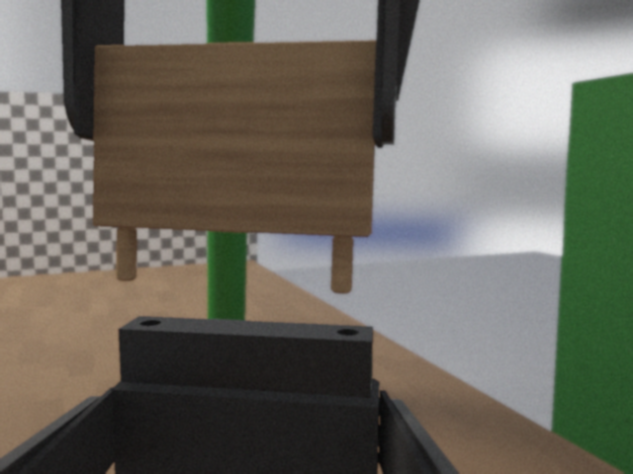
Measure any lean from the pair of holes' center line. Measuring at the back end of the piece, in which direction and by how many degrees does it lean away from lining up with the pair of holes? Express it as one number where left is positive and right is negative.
-2°
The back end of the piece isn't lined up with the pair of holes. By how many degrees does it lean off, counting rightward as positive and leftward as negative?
+2°
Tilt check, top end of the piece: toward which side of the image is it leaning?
Right
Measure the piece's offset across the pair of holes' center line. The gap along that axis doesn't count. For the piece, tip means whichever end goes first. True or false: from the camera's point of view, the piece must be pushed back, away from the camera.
True
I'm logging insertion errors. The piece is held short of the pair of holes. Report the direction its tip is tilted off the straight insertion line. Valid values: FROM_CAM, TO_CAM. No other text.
TO_CAM
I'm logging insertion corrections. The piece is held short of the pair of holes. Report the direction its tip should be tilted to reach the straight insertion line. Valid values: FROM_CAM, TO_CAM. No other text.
FROM_CAM
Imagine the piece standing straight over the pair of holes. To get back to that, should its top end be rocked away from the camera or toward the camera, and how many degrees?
Toward the camera, 5 degrees.
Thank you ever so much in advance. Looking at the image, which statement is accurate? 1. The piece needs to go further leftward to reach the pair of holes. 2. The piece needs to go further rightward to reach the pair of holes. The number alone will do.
2
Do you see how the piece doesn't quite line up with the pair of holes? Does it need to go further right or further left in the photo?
It needs to go further right.
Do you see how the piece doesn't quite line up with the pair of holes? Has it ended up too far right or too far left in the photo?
It's ended up too far left.
